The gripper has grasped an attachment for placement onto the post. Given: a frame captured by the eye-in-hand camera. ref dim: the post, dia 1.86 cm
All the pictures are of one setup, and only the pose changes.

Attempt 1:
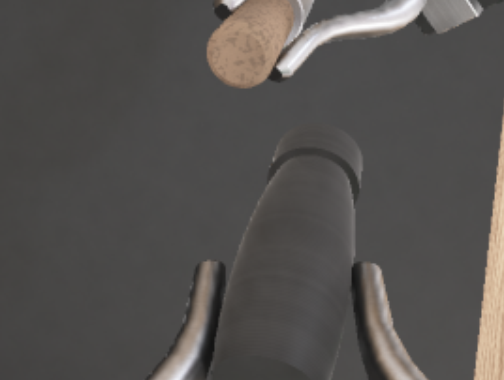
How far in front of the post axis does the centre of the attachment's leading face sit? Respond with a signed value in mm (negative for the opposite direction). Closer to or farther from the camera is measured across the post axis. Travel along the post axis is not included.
-15.6
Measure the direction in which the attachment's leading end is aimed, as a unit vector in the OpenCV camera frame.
[0.20, -0.55, 0.81]

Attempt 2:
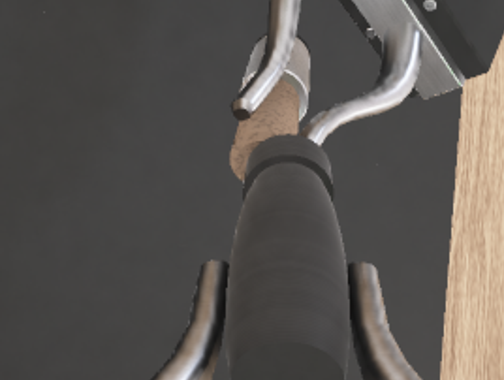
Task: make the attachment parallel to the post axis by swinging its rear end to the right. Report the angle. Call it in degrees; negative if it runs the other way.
-3
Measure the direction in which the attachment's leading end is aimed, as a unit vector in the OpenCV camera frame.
[0.04, -0.47, 0.88]

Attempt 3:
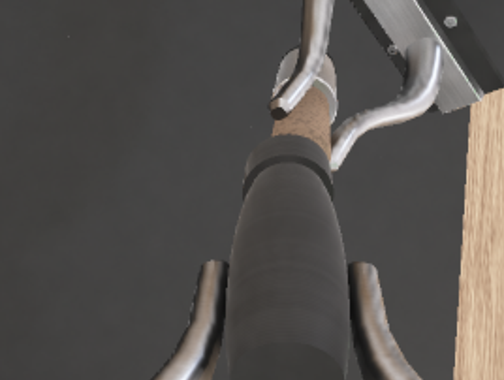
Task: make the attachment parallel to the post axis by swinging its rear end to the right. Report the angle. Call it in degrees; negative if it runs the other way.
-3
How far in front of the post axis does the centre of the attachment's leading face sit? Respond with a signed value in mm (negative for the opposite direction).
1.3
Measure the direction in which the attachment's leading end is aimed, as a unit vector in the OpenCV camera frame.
[0.04, -0.47, 0.88]

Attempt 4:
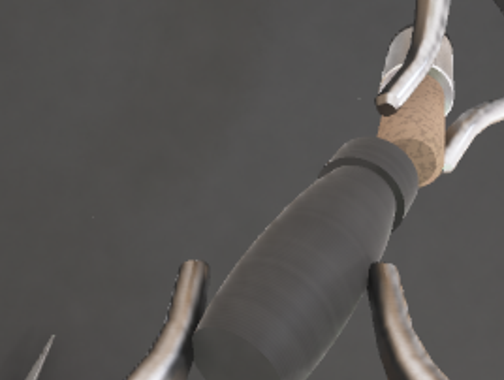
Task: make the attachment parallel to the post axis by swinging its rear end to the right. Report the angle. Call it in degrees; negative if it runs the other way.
14
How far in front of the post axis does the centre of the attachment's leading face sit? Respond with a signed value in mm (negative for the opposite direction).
-3.0
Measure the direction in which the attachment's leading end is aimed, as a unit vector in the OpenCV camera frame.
[0.49, -0.45, 0.75]

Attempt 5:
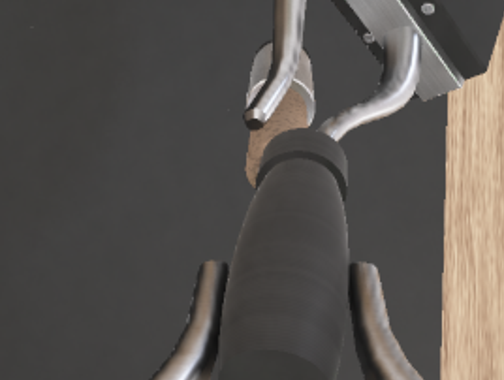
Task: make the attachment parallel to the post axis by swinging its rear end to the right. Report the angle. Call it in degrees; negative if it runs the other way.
5
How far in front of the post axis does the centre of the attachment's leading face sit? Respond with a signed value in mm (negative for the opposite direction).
4.5
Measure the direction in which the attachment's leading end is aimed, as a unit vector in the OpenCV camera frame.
[0.13, -0.51, 0.85]

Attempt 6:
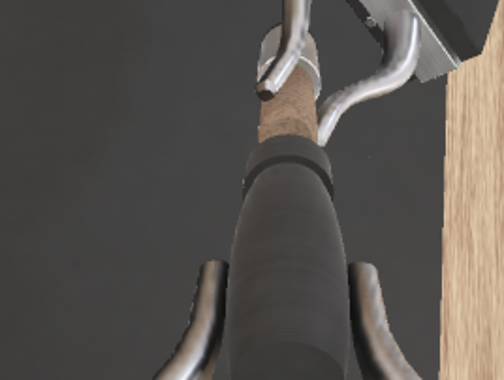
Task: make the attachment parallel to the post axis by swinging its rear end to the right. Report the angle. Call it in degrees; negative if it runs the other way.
0
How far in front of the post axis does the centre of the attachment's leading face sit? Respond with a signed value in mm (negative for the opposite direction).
0.0
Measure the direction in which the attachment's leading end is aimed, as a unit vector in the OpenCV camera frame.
[0.04, -0.47, 0.88]
